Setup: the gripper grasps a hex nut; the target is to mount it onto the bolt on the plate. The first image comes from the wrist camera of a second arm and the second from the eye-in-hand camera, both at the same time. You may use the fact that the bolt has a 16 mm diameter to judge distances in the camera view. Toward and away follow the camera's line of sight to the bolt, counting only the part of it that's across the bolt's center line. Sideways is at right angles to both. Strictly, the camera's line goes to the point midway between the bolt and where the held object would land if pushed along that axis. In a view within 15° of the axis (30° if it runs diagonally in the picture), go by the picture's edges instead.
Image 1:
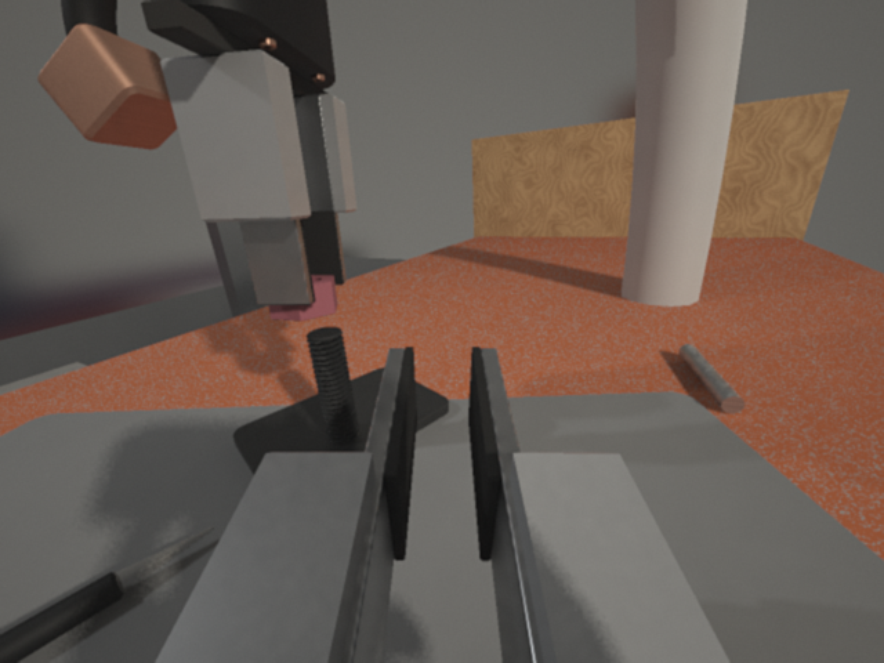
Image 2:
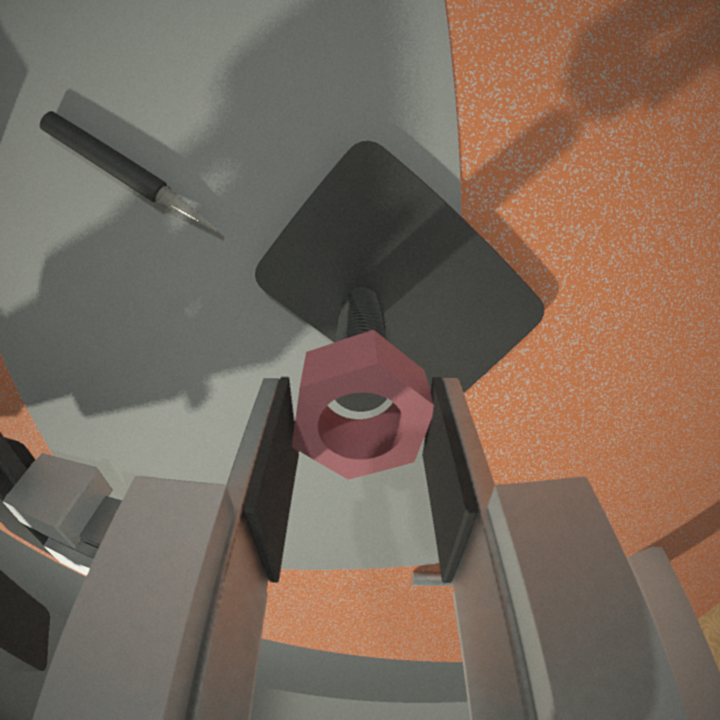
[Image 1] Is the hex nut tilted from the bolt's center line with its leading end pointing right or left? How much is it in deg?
Left, 2°

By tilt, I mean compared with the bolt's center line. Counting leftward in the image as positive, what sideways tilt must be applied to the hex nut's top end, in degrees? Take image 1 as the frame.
2°

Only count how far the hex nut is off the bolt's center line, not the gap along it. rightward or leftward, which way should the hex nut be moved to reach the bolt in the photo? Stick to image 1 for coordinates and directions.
rightward

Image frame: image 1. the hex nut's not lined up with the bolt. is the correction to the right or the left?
to the right

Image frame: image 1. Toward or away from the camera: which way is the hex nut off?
Away from the camera

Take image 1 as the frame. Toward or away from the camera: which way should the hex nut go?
Toward the camera

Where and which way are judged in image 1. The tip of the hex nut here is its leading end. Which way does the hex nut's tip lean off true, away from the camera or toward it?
Toward
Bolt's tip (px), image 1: [324, 332]
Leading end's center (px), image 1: [306, 311]
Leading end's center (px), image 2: [359, 389]
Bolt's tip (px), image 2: [360, 388]
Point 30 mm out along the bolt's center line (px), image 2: [358, 475]
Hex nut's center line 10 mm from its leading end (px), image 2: [360, 416]
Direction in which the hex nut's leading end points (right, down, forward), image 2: [-0.03, -0.50, 0.87]
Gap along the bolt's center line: 10 mm
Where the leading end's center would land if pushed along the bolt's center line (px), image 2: [360, 366]
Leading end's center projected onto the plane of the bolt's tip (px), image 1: [310, 332]

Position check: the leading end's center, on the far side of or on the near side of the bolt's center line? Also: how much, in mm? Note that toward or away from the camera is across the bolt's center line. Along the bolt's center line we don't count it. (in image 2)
Near side, 6 mm
